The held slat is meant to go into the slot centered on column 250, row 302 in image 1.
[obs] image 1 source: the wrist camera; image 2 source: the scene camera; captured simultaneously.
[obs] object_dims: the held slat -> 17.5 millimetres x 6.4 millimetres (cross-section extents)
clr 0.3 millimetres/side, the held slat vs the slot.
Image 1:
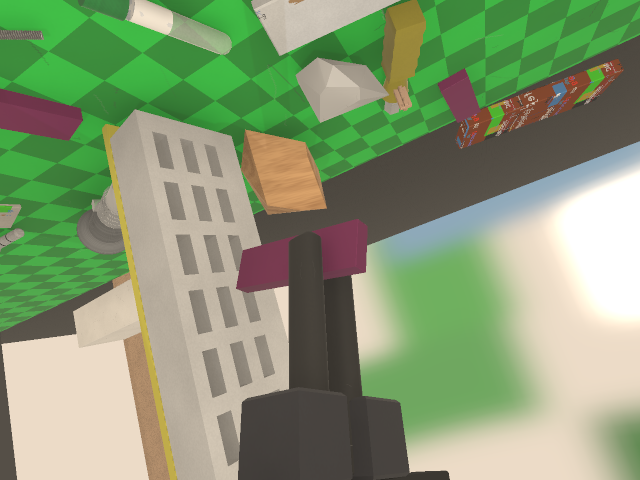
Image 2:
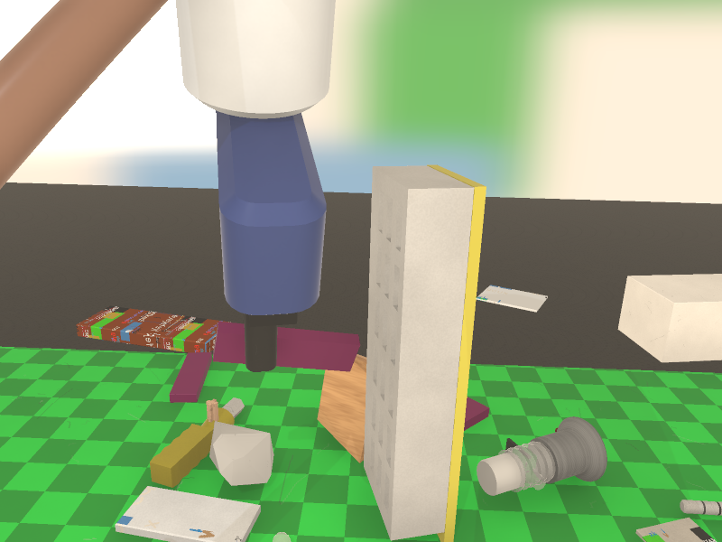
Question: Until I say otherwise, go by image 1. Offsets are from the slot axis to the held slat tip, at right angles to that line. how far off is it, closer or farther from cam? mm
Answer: closer, 7 mm
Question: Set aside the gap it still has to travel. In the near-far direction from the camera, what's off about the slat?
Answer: It's too near the camera.
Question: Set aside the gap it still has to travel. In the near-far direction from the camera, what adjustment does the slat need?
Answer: Move it farther from the camera.
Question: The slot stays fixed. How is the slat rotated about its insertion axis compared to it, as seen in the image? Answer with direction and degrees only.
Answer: clockwise 22 degrees
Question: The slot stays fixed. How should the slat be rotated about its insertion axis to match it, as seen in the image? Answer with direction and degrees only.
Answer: counterclockwise 22 degrees
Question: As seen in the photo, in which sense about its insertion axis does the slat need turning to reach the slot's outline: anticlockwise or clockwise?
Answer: anticlockwise
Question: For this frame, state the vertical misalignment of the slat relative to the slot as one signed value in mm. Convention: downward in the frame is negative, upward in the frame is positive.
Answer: +14 mm
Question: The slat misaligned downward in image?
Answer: No
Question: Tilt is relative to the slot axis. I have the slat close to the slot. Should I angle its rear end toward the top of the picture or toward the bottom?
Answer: Top
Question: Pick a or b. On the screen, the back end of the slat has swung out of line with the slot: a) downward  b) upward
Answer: a
